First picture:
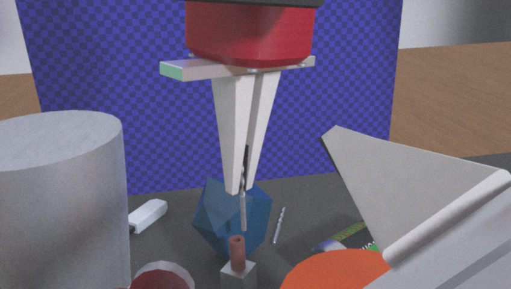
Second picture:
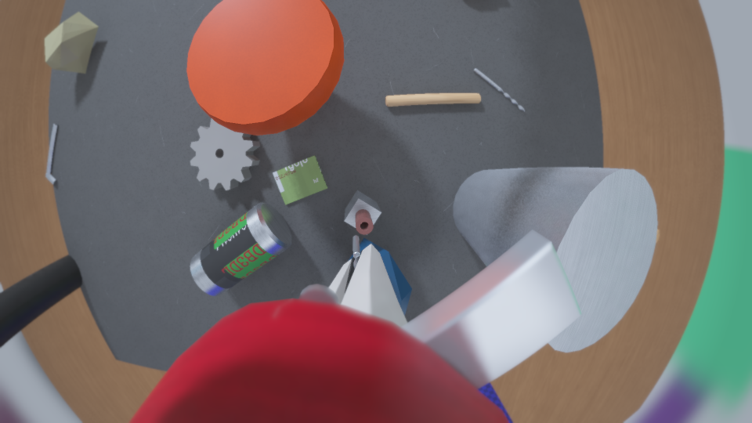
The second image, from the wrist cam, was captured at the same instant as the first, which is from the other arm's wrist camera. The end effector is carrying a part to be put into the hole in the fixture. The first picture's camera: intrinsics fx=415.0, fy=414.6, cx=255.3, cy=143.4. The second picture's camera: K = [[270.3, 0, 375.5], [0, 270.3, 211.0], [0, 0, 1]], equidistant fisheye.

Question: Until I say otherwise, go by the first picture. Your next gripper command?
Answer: Shift the part 4.5 mm to the left and 5.7 mm nearer to the camera. Then slide it straight in.
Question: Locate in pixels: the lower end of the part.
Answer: (243, 230)
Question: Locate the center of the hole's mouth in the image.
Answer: (236, 239)
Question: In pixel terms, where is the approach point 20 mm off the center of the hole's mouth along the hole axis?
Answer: (235, 209)
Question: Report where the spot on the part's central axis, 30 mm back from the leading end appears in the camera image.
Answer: (241, 185)
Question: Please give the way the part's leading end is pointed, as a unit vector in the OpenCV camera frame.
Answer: [0.03, 0.92, 0.39]
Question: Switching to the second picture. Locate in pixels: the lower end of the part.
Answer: (355, 238)
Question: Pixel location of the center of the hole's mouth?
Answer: (364, 226)
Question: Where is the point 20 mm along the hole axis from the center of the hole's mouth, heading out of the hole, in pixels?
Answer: (366, 238)
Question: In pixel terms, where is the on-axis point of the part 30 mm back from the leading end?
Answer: (357, 261)
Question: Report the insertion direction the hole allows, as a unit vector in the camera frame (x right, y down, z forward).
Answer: [-0.09, -0.22, 0.97]
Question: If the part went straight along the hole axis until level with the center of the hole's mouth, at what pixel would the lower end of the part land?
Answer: (355, 236)
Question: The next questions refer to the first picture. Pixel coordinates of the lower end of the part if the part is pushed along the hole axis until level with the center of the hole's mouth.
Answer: (244, 233)
